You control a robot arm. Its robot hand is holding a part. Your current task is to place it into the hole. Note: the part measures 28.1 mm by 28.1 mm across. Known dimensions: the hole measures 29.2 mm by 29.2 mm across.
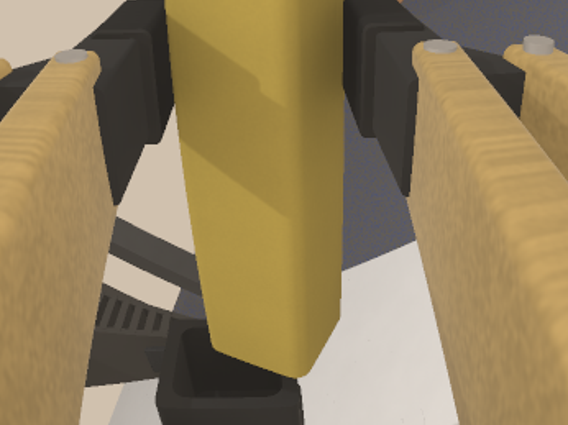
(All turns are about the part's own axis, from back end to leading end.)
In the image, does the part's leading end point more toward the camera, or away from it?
Away
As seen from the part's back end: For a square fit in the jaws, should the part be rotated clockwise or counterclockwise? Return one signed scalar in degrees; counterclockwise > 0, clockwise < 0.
28.2
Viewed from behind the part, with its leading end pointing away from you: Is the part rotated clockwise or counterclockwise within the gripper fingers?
Clockwise
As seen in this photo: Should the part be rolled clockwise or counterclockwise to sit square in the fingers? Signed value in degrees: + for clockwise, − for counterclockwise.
-28.2
